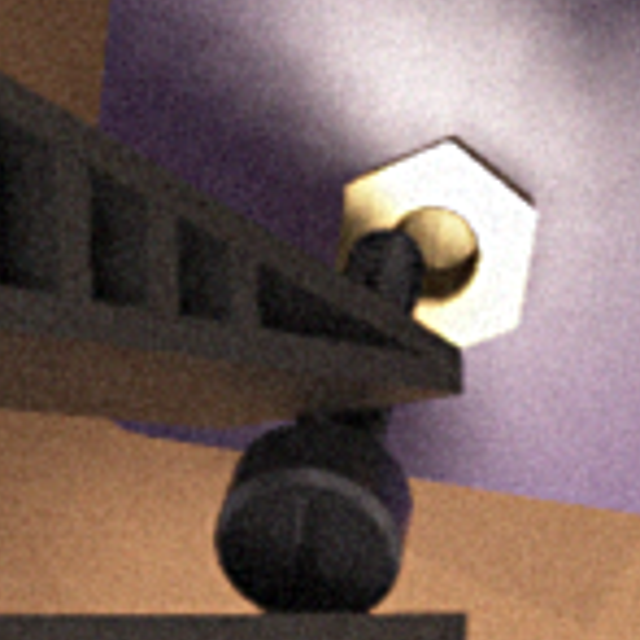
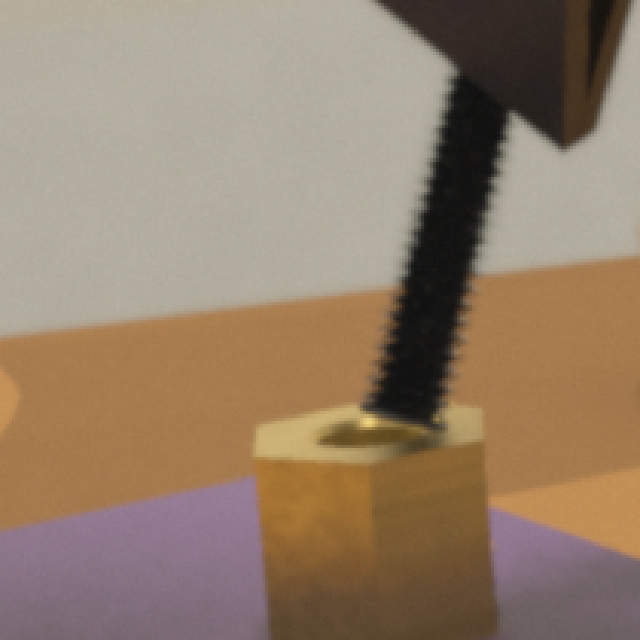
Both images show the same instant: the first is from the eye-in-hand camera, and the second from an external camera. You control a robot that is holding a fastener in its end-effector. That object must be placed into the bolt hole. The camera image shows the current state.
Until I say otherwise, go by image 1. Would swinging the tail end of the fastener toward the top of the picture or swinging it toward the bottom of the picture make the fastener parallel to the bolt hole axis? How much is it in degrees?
20° up
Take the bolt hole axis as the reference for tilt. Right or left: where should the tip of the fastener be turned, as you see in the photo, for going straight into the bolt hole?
left
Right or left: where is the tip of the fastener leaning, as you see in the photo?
right
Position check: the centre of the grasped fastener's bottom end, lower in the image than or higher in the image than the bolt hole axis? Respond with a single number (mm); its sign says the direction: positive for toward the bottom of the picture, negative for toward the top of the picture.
0.3
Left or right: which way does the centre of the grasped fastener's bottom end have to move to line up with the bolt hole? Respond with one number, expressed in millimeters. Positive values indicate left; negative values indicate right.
-2.7
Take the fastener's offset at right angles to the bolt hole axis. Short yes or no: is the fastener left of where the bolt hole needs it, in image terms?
Yes
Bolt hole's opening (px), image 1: (431, 256)
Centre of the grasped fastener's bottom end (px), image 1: (387, 261)
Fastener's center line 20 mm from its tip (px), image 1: (339, 434)
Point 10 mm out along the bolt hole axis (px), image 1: (424, 276)
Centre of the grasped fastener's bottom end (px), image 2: (402, 420)
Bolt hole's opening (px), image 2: (368, 432)
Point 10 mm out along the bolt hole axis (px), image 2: (352, 243)
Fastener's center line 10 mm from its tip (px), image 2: (448, 231)
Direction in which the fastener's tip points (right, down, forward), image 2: [-0.24, 0.97, 0.04]
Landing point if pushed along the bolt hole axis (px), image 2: (403, 438)
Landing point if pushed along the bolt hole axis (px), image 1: (388, 259)
